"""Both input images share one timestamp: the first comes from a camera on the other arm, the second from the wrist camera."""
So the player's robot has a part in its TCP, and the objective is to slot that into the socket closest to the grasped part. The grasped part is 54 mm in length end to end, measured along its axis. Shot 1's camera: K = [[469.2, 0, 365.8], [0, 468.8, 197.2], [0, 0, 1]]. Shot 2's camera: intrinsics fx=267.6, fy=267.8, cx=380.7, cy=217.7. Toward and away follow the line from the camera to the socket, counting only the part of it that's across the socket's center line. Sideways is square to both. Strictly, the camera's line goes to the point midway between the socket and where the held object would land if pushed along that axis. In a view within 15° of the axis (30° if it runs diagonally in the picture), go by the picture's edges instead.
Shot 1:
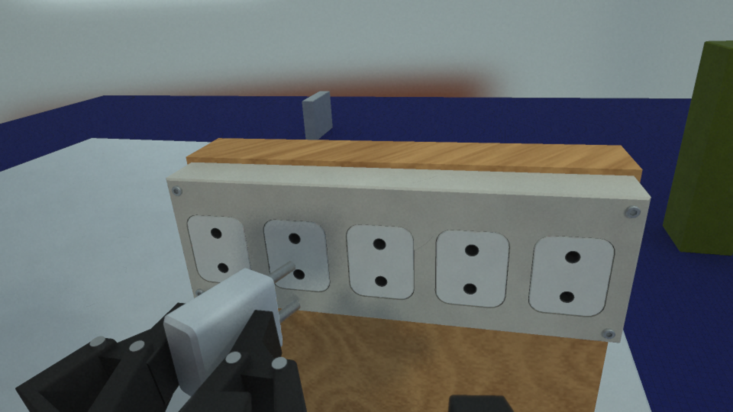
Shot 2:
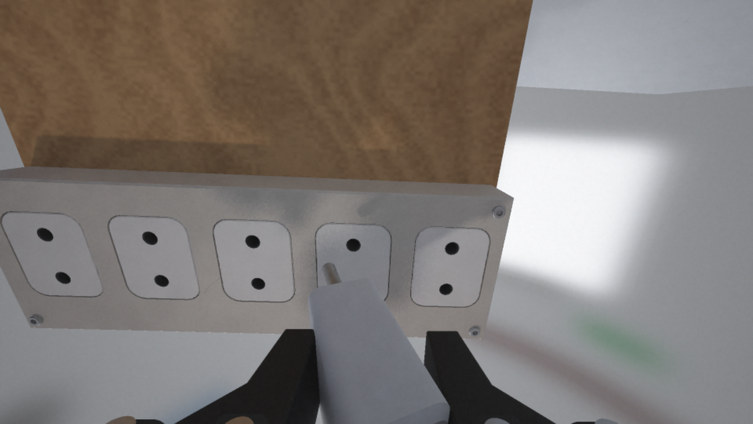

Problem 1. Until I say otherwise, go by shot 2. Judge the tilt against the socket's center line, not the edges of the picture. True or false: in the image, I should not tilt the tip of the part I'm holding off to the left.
True

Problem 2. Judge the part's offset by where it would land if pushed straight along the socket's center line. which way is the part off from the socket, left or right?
left

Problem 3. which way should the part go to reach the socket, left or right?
right
